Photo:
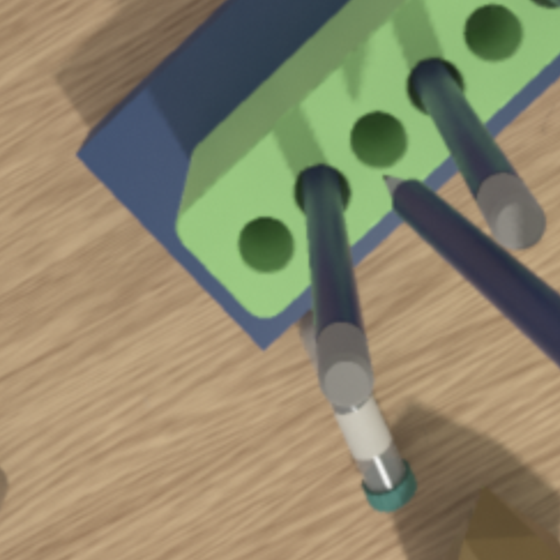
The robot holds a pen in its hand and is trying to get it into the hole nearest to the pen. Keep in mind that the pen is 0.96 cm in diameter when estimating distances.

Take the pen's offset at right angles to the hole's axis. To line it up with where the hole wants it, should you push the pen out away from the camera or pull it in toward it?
Pull in

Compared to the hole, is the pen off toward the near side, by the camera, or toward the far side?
Toward the far side, 4 mm.

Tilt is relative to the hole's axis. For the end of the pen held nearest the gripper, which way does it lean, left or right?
right

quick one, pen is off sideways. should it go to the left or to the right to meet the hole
to the right

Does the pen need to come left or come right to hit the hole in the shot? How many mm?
Right, 1 mm

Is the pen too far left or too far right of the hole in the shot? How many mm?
Left, 1 mm
